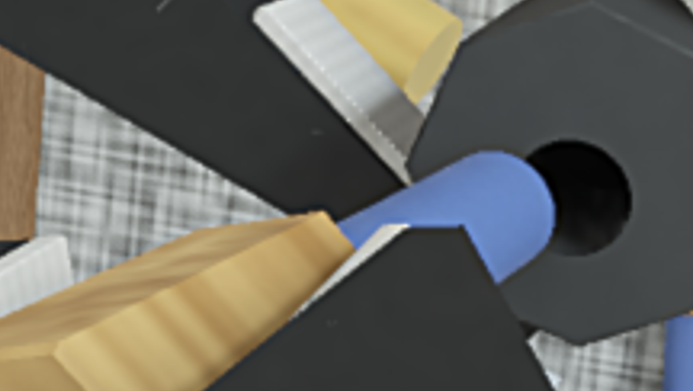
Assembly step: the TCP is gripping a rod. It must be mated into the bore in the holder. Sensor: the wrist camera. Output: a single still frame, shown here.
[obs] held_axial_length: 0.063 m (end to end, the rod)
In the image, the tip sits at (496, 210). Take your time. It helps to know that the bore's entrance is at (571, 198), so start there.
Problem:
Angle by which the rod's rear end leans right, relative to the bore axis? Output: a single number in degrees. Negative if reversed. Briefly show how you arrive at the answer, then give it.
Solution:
Tip at (496, 210)
10 mm back along its center line: (449, 239)
If it were straight, that would be at (475, 237)
The difference has a component of 27.1 px left
At about 12.56 px/mm, that's 27.1 / 12.56 = 2.2 mm
Its rear end leans asin(2.2 / 10) = 13° that way, so its tip points right
Answer: -13

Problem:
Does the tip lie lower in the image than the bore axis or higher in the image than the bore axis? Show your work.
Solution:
Tip at (496, 210), bore at (571, 198)
Gap along the axis ≈ 1.3 mm
Pushed straight in, it lands at (499, 206)
Its miss has a component of 7.1 px toward the bottom of the picture
Scale that way ≈ 11.26 px/mm
Offset = 7.1 / 11.26 = 0.6 mm
Answer: lower

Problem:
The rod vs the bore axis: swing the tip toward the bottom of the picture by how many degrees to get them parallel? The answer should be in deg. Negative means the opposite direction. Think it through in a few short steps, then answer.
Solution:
Tip at (496, 210)
10 mm back along its center line: (449, 239)
If it were straight, that would be at (475, 237)
The difference has a component of 1.5 px toward the bottom of the picture
At about 12.07 px/mm, that's 1.5 / 12.07 = 0.1 mm
Its rear end leans asin(0.1 / 10) = 1° that way, so its tip points toward the top of the picture
Answer: +1
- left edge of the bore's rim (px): (511, 199)
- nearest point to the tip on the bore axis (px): (569, 201)
